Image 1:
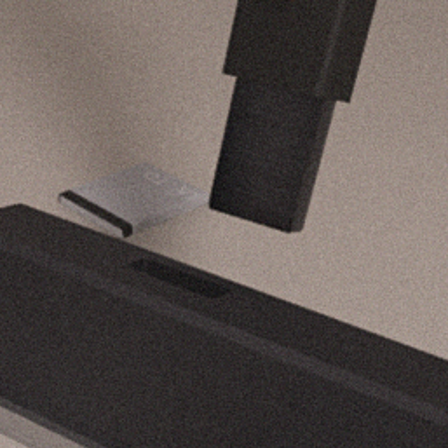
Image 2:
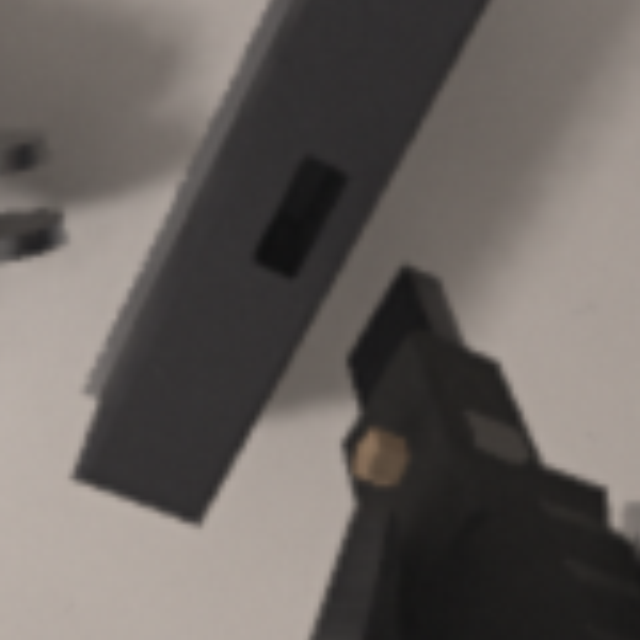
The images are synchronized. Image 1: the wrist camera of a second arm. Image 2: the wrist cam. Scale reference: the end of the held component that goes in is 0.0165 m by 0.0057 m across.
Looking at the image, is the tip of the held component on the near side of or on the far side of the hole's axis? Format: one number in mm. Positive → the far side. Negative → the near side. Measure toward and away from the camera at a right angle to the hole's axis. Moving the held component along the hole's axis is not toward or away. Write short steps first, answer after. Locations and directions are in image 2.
Image 2: tip at (391, 318), hole at (299, 218)
Image 1: tip at (254, 220), hole at (178, 277)
Let g be the gap along the axis, d the offset away from image 2's camera, and s the offset to the right in image 2
s ≈ 12.5 mm
In image 2 it looks 11.5 mm out along the axis: 0.39 g + 0.92 d - 0.08 s = 11.5
In image 1 it looks 11.7 mm out along the axis: 0.94 g - 0.03 d + 0.34 s = 11.7
Solving: g = 8.2 mm, d = 10.1 mm
=> 10.1
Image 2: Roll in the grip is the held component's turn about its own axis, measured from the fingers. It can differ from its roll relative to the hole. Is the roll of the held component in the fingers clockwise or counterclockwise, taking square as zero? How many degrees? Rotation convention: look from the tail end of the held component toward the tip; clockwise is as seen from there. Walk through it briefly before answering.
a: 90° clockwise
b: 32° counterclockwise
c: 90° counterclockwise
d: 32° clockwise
Across its tip, its midline runs from (373, 310) to (409, 325)
Square in the fingers, that would run from (371, 320) to (412, 315)
So it's rolled about 32° clockwise
=> d
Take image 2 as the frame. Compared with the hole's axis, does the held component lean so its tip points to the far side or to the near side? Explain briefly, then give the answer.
Tip at (391, 318)
50 mm back along its center line: (470, 557)
If it were straight, that would be at (400, 543)
The difference has a component of 16.3 px to the far side
At about 8.02 px/mm, that's 16.3 / 8.02 = 2.0 mm
Its tail end leans asin(2.0 / 50) = 2° that way, so its tip points to the near side
=> Near side
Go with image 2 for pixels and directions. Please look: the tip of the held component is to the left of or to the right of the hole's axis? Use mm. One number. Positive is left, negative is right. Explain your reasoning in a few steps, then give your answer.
Tip at (391, 318), hole at (299, 218)
Gap along the axis ≈ 8.2 mm
Pushed straight in, it lands at (390, 291)
Its miss has a component of 93.2 px right
Scale that way ≈ 7.44 px/mm
Offset = 93.2 / 7.44 = 12.5 mm
=> -12.5
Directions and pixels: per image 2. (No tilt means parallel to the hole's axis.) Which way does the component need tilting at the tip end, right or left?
Right
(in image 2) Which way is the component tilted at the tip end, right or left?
Left
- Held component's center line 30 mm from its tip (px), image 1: (298, 35)
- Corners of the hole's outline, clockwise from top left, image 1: (123, 265), (146, 257), (233, 290), (213, 299)
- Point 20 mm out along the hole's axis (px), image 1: (198, 155)
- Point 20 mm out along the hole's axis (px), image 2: (292, 283)
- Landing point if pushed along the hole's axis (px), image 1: (245, 265)
